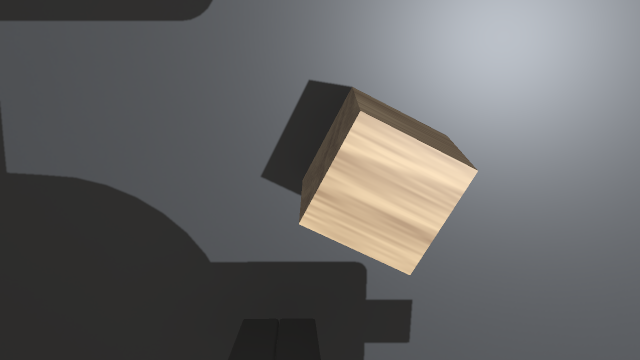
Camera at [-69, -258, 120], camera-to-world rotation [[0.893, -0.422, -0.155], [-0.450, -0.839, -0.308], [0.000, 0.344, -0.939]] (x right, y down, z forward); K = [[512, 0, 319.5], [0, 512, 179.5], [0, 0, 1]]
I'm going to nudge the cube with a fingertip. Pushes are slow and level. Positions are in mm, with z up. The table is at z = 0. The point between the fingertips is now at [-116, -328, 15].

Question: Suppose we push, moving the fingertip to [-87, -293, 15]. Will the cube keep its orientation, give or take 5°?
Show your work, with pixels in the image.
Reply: The push goes from [280, 350] to [322, 185].
In the image, it goes mostly up.
The center of mass is at [379, 175].
The push's line passes left of the center of mass.
Pushing up, left of the center of mass, turns it clockwise.
Answer: No.
